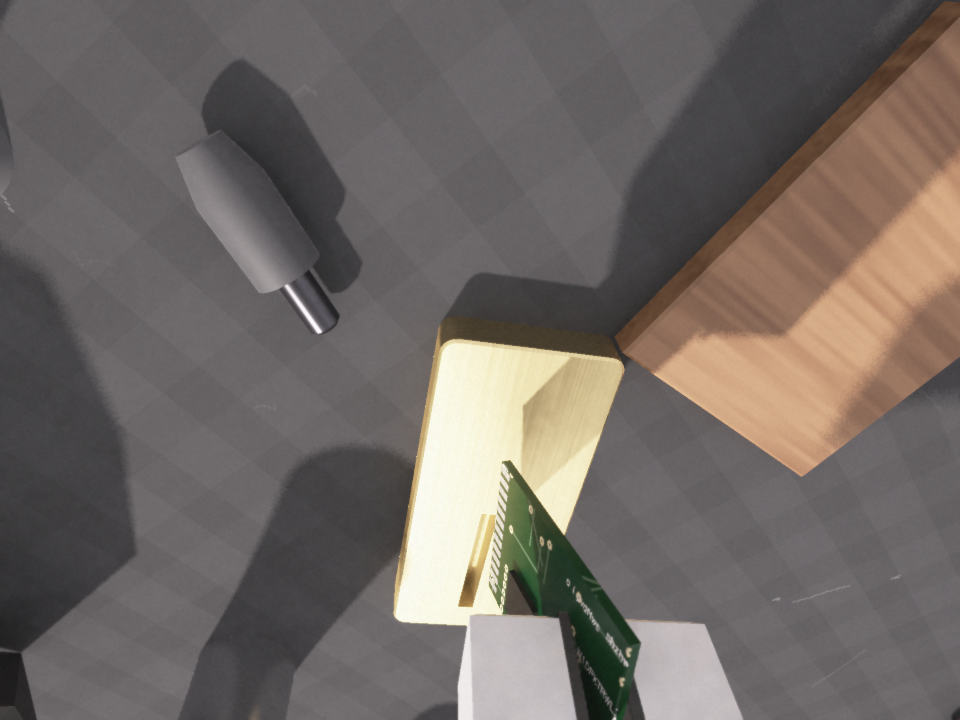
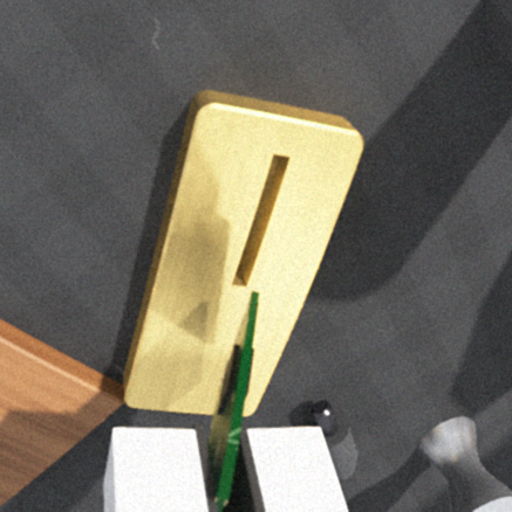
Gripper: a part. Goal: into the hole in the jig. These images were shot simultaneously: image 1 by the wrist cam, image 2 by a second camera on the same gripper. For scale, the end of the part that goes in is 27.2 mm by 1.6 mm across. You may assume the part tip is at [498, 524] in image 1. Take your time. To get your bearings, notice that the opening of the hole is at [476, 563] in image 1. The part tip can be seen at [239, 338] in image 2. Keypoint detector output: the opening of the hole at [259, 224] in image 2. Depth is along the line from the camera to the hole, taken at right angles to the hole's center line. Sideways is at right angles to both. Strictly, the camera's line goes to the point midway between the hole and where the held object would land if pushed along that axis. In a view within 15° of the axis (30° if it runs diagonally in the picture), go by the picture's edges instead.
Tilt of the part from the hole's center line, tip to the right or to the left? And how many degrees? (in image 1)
left, 16.2°
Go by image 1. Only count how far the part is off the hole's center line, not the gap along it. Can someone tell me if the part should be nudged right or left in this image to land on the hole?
It should be nudged left.
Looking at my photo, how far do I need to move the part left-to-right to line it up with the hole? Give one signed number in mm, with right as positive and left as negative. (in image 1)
-4.9 mm
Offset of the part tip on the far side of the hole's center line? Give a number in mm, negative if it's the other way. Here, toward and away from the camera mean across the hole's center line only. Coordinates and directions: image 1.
-20.3
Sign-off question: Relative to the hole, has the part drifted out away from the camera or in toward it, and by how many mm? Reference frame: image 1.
In toward the camera, 20.3 mm
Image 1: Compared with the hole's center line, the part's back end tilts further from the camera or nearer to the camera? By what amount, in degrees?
nearer, 7.2°
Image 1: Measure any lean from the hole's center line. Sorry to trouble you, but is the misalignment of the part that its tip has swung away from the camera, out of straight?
Yes
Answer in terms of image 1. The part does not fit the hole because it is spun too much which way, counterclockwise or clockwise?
counterclockwise
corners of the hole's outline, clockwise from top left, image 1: [481, 513], [498, 515], [472, 607], [457, 606]
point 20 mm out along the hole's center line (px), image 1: [483, 652]
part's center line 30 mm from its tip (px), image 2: [215, 472]
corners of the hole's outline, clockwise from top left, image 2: [273, 153], [290, 156], [246, 287], [231, 285]
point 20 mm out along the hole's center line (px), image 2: [285, 287]
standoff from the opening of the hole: 8.5 mm
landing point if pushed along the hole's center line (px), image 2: [231, 311]
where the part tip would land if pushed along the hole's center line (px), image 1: [494, 491]
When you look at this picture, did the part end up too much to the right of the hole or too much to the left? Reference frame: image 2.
left
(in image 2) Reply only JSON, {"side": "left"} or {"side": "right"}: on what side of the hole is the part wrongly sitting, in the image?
{"side": "left"}
